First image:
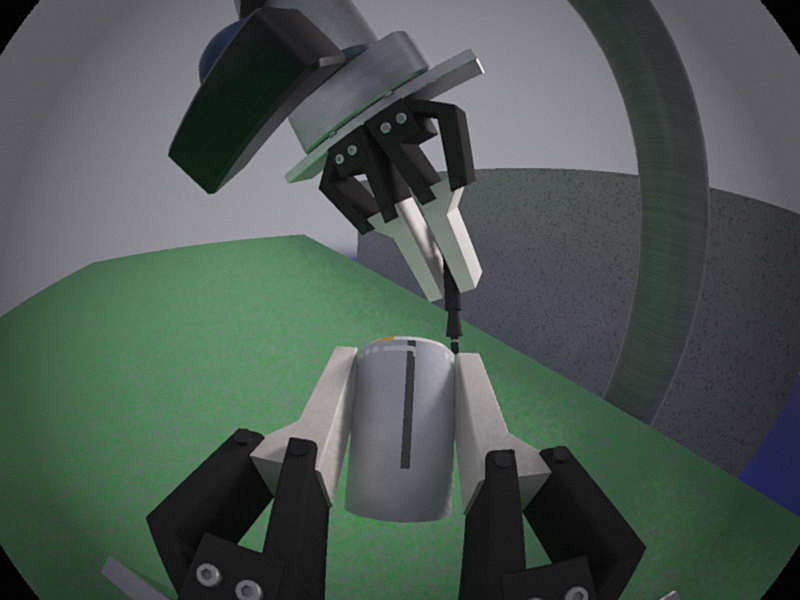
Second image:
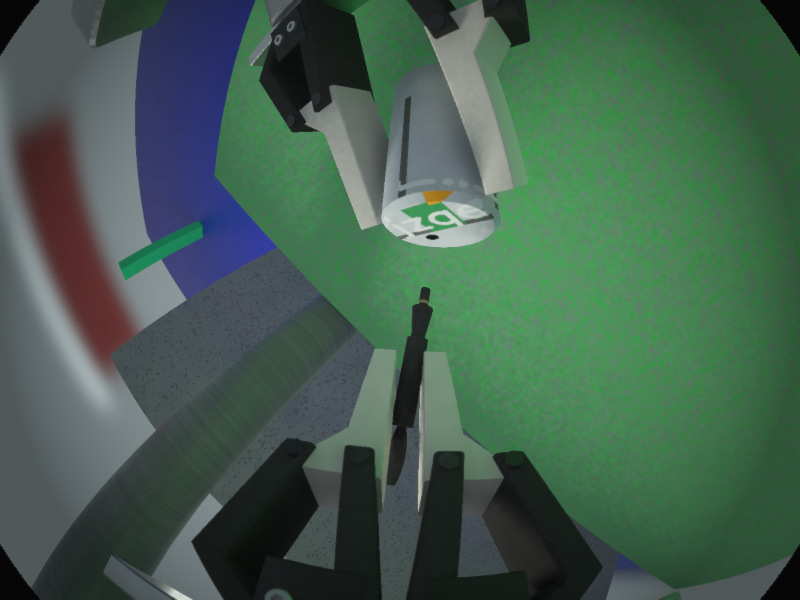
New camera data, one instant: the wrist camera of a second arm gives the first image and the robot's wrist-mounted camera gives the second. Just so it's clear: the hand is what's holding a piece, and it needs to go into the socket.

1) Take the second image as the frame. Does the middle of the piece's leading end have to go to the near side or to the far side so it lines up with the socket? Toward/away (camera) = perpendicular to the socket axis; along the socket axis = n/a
Near side
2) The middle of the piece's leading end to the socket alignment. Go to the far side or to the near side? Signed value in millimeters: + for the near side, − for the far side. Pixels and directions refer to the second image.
28.1
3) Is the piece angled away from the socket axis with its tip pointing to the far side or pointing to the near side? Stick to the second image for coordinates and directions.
Far side
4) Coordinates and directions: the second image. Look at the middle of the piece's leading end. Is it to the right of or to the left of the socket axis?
Left
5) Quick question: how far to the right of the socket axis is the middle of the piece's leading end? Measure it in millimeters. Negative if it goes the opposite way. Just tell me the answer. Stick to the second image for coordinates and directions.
-1.7
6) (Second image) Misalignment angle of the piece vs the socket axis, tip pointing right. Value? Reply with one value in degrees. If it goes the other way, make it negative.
6.0
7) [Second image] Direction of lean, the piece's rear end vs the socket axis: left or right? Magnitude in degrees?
Left, 6.0 degrees
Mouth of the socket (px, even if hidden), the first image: [422, 357]
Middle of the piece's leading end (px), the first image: [454, 354]
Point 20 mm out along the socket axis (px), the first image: [423, 312]
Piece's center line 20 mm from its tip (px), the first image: [453, 312]
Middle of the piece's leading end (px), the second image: [425, 289]
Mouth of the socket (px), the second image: [432, 237]
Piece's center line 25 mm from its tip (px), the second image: [415, 348]
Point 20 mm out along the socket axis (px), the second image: [430, 299]
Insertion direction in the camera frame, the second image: [0.06, -0.98, 0.18]
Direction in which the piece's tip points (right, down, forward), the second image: [0.18, -0.88, 0.44]
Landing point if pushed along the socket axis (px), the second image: [426, 264]
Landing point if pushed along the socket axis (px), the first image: [455, 375]
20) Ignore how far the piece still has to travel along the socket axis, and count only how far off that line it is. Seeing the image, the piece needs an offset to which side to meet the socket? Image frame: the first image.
The left
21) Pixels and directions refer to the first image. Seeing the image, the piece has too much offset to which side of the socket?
The right
